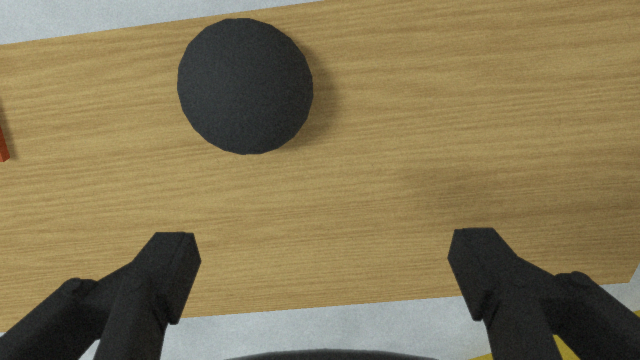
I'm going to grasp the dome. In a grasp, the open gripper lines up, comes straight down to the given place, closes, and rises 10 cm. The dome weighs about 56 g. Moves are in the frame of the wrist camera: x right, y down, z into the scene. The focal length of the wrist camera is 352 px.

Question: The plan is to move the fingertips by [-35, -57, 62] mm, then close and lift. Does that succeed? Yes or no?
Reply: No

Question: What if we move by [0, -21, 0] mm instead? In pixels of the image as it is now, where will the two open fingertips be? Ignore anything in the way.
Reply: [198, 178] and [450, 174]

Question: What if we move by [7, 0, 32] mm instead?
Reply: [242, 231] and [437, 228]

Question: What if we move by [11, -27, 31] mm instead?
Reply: [252, 164] and [448, 161]

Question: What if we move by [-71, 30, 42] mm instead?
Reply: [67, 297] and [248, 295]

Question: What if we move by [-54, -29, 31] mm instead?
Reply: [90, 159] and [286, 156]

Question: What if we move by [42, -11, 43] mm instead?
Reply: [330, 203] and [511, 200]

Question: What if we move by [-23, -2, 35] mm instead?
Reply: [173, 225] and [362, 222]
